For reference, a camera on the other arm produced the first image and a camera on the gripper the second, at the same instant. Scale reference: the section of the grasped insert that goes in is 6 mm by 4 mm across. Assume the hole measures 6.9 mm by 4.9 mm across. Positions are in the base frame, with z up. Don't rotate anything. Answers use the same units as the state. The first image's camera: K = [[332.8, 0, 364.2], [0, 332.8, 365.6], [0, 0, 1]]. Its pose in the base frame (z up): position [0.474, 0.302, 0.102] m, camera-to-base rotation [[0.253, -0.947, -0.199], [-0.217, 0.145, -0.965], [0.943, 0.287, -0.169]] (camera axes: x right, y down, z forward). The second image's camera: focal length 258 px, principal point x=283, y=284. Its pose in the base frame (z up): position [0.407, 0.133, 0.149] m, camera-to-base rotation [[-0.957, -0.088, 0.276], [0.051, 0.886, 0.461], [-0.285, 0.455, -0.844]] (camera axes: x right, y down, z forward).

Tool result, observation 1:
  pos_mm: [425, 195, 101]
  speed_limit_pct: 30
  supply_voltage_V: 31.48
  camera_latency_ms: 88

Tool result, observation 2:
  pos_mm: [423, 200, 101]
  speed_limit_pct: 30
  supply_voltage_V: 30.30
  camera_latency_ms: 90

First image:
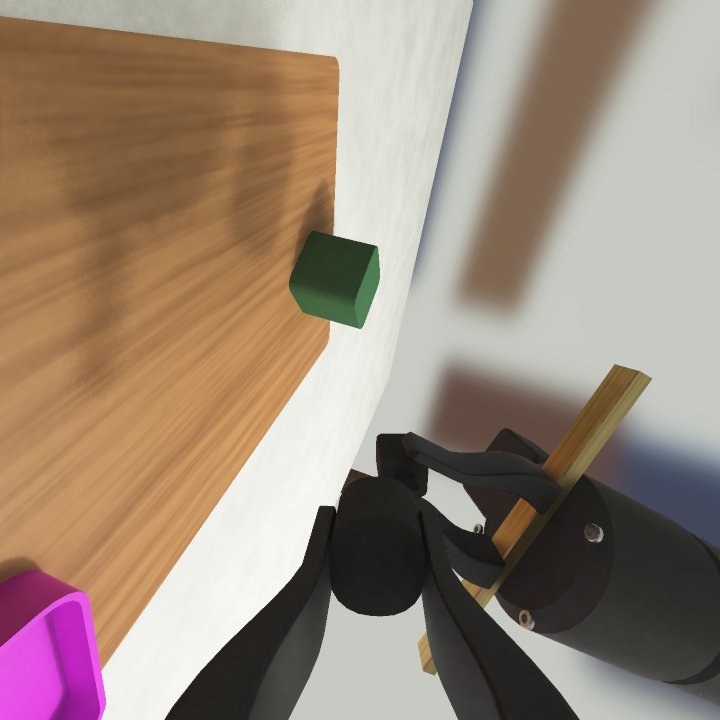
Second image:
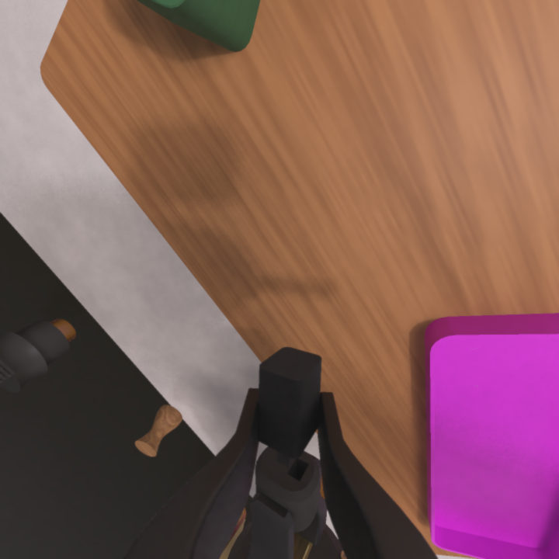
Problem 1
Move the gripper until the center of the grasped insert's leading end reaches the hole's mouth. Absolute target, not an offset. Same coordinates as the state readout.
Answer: [422, 219, 94]
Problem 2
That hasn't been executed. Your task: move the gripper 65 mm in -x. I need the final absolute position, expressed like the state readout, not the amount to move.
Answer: [358, 200, 101]
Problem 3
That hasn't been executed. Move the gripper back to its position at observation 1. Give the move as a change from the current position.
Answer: [2, -5, 0]
